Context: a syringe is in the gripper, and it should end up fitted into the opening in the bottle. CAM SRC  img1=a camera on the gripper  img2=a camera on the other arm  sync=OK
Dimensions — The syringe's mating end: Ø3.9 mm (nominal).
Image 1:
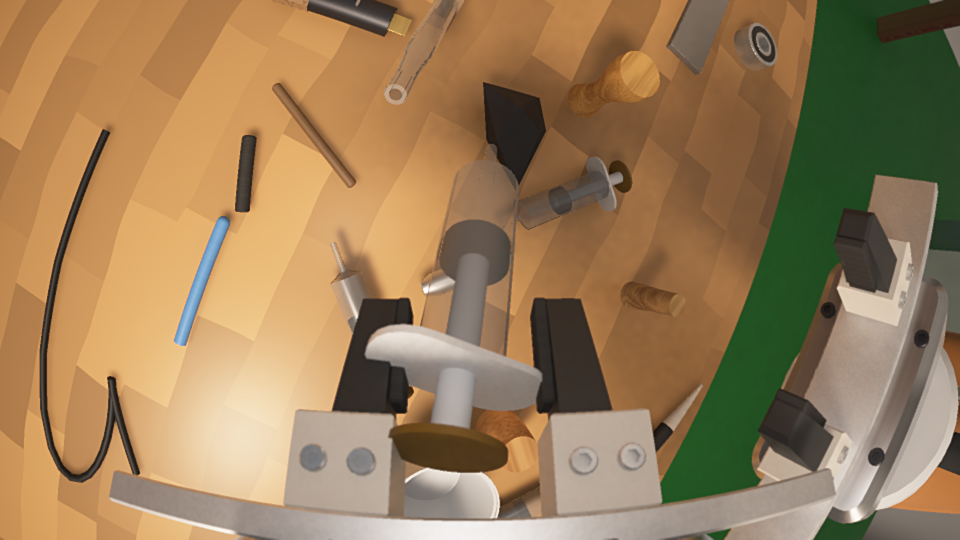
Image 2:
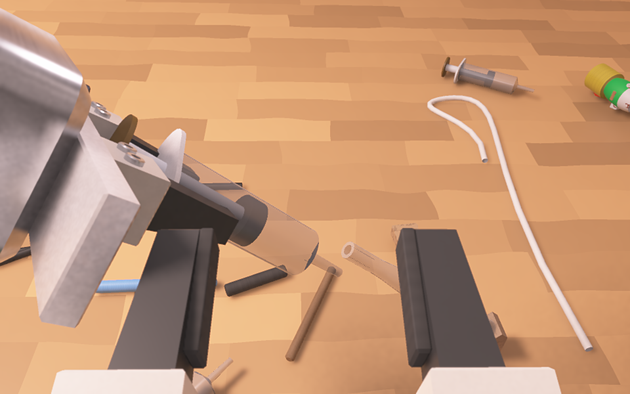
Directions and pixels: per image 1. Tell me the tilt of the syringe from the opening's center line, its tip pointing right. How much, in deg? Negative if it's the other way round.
1
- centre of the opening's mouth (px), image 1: (395, 94)
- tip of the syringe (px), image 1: (491, 148)
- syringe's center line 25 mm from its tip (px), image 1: (483, 202)
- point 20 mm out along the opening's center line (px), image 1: (379, 124)
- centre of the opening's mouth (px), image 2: (347, 249)
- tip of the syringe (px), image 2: (339, 272)
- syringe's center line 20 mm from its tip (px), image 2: (298, 250)
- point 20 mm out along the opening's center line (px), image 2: (314, 230)
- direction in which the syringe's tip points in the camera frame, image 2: [0.72, 0.46, 0.52]
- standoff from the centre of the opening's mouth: 23.7 mm
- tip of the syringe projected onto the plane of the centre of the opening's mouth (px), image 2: (382, 296)
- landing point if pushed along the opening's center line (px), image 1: (496, 109)

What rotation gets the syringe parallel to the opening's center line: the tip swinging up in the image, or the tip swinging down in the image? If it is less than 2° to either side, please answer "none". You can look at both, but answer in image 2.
none
